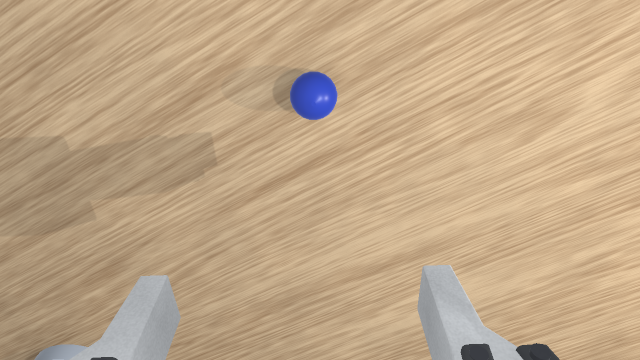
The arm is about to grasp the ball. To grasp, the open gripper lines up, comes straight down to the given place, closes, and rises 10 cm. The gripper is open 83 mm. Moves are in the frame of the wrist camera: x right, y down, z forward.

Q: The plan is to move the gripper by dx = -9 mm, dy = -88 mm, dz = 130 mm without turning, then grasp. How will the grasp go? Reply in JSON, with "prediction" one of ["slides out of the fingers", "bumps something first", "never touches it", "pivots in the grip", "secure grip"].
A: {"prediction": "secure grip"}

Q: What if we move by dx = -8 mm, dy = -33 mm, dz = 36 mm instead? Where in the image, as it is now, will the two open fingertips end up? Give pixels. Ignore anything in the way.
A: (188, 196) and (380, 188)

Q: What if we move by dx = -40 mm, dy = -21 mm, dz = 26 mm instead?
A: (98, 227) and (303, 219)

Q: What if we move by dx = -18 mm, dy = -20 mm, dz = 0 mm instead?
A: (121, 239) and (366, 230)

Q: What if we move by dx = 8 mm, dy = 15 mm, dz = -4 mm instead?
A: (194, 345) and (446, 336)
